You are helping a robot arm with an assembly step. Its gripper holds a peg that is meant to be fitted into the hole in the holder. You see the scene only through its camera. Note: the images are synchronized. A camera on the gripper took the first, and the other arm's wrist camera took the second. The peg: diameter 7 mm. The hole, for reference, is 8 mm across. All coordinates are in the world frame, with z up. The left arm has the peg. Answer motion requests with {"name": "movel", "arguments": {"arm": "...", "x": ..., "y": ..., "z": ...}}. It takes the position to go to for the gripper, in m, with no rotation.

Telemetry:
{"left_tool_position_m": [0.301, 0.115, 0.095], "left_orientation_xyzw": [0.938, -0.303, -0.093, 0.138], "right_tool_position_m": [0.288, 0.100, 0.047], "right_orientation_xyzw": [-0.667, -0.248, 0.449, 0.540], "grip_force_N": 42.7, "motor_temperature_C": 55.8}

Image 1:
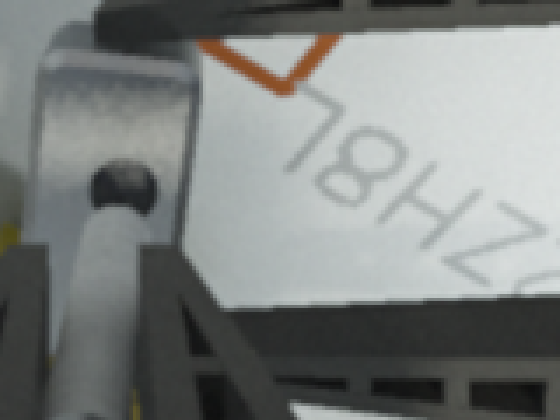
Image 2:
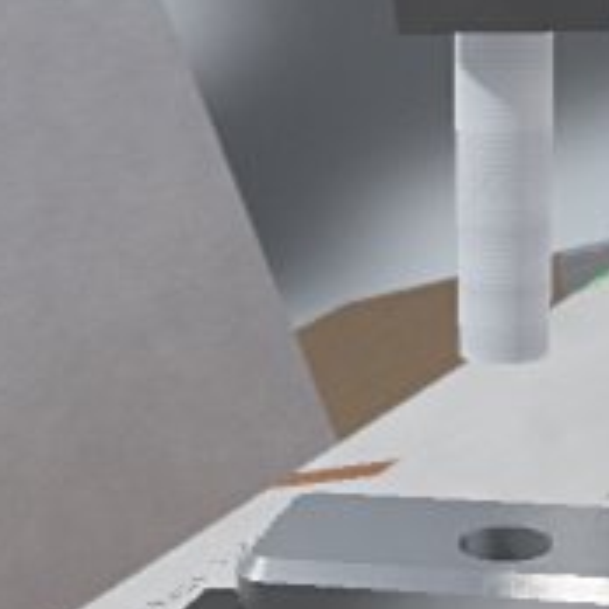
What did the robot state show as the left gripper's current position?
[0.301, 0.115, 0.095]
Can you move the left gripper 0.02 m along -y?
{"name": "movel", "arguments": {"arm": "left", "x": 0.301, "y": 0.095, "z": 0.095}}
